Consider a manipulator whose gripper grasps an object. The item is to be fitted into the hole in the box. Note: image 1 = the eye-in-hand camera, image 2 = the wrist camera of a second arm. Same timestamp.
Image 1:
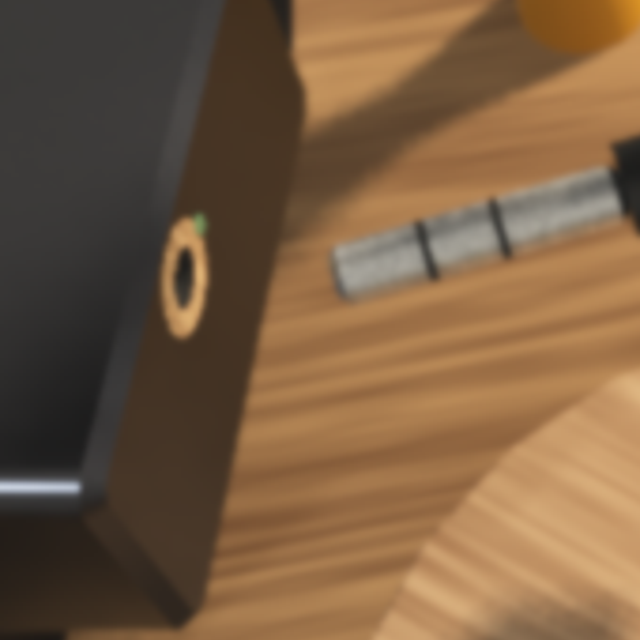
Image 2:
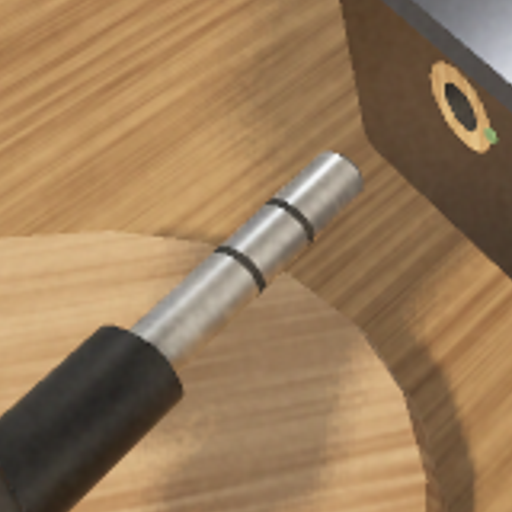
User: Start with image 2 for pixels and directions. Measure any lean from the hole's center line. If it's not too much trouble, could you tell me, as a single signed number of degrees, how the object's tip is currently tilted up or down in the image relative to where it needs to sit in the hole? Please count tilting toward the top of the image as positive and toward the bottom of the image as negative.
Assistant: +13.7°
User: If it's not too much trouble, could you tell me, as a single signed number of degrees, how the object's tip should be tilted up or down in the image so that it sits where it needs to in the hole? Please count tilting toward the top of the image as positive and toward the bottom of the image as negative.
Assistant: -13.7°
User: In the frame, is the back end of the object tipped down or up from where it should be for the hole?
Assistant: down
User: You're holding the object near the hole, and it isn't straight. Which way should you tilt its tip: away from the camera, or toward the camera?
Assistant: toward
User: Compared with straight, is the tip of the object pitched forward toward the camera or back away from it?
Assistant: The tip is pitched back away from the camera.
